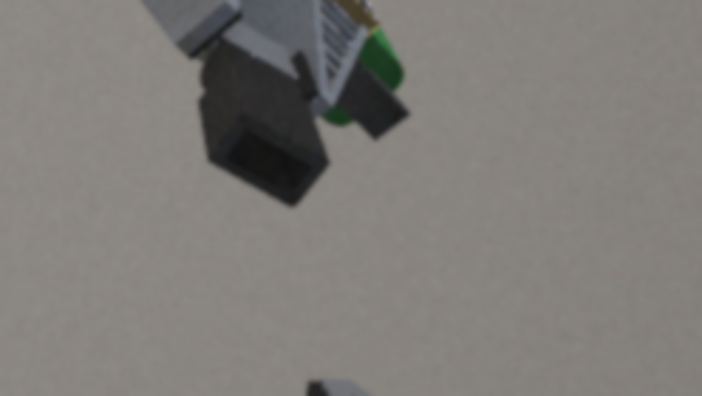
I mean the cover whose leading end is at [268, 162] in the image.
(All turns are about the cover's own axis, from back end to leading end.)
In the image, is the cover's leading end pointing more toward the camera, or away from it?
toward

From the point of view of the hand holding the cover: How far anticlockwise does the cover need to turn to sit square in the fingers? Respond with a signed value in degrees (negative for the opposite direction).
15

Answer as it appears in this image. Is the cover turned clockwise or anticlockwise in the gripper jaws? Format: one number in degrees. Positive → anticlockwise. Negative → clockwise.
15
